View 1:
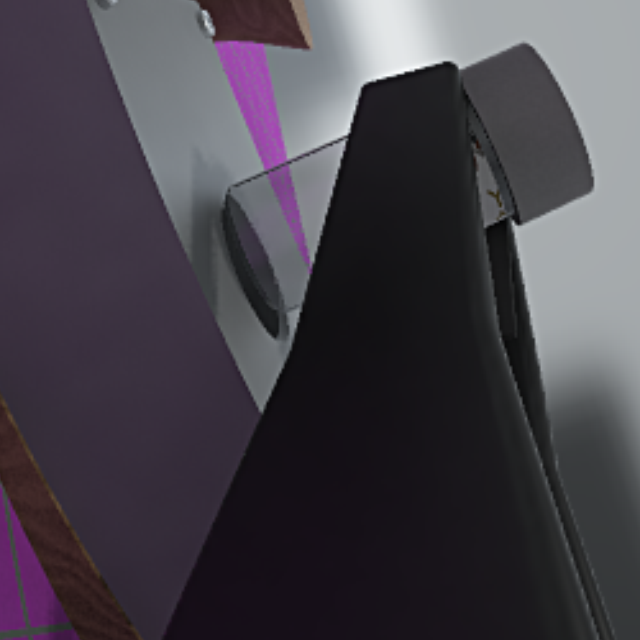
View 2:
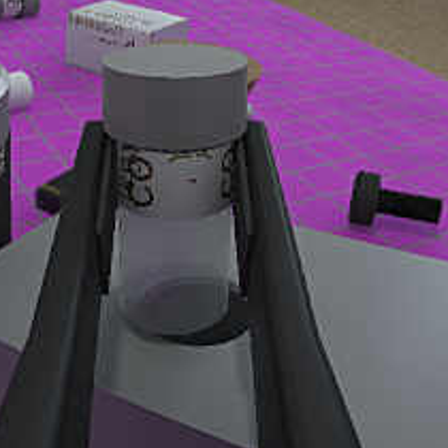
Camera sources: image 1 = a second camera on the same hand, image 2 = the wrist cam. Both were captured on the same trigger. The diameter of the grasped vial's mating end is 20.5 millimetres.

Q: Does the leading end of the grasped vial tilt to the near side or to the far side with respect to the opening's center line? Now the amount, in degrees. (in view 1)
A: near side, 2°
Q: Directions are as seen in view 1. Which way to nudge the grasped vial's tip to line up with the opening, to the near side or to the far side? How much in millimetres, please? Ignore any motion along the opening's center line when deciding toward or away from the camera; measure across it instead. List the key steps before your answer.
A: View 1: leading end at (252, 252), opening at (256, 270)
View 2: leading end at (174, 307), opening at (198, 308)
Let g be the gap along the axis, d the offset away from view 1's camera, and s the offset downward in view 1
s ≈ -2.8 mm
In view 1 it looks 0.5 mm out along the axis: 0.97 g + 0.23 d = 0.5
In view 2 it looks -4.8 mm across the axis (right is positive): 0.58 d + 0.81 s = -4.8
Solving: g = 1.6 mm, d = -4.4 mm
Answer: far side, 4.4 mm
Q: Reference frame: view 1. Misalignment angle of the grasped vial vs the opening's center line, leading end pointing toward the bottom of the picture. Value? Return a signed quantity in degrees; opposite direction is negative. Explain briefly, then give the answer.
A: Leading end at (252, 252)
30 mm back along its center line: (438, 170)
If it were straight, that would be at (441, 175)
The difference has a component of 5.3 px toward the top of the picture
At about 6.86 px/mm, that's 5.3 / 6.86 = 0.8 mm
Its rear end leans asin(0.8 / 30) = 2° that way, so its leading end points toward the bottom of the picture
Answer: +2
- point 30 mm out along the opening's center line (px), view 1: (438, 197)
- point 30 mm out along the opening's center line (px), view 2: (202, 171)
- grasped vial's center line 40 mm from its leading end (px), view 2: (175, 109)
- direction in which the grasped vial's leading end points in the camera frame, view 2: [0.00, 0.96, 0.27]
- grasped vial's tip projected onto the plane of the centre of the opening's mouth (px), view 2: (174, 313)
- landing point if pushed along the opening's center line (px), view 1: (242, 255)
